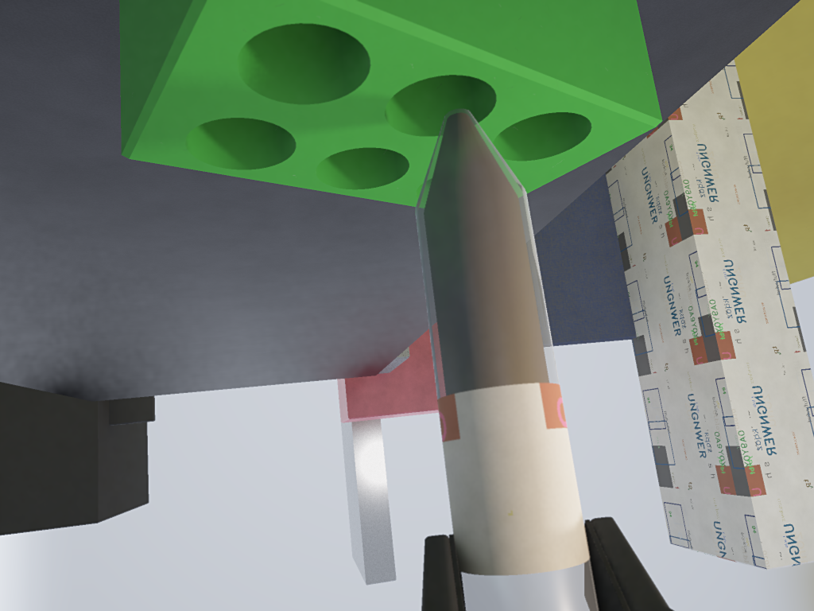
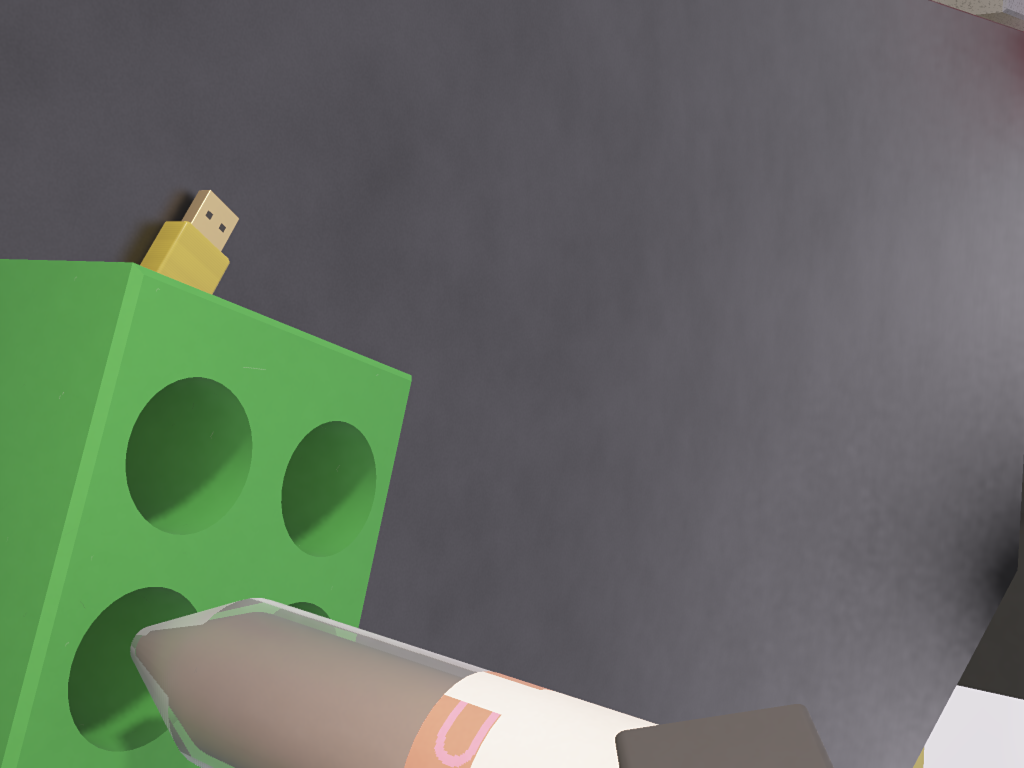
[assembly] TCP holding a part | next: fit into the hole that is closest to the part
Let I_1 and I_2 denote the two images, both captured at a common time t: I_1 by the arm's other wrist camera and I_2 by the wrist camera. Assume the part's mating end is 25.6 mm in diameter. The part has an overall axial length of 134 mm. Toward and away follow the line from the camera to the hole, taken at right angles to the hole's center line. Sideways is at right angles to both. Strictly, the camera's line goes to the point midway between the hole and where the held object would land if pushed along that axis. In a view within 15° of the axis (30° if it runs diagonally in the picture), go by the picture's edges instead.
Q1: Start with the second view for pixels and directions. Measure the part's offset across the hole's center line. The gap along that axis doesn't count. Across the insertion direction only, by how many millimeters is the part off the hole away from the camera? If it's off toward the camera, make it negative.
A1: -2.1 mm

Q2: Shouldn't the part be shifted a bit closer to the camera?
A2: No

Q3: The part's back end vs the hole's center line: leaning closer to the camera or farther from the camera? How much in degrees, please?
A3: 1.9° closer

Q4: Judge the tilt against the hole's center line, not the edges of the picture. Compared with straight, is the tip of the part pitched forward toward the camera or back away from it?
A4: The tip is pitched back away from the camera.

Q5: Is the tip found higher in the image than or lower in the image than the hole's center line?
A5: higher

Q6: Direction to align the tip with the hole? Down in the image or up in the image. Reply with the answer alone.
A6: down

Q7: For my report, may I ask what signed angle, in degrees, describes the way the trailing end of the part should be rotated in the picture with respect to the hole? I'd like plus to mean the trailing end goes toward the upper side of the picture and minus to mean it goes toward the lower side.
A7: +2.3°
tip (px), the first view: x=457, y=116
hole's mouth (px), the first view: x=440, y=108
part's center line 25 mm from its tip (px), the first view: x=471, y=212
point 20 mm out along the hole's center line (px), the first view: x=450, y=187
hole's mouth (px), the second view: x=140, y=668
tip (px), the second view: x=147, y=645
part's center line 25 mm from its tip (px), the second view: x=249, y=686
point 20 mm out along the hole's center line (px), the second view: x=224, y=697
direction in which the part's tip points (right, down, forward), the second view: [-0.80, -0.10, 0.59]
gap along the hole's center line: 1.7 mm
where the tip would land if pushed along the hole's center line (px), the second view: x=140, y=643
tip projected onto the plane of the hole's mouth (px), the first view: x=456, y=109
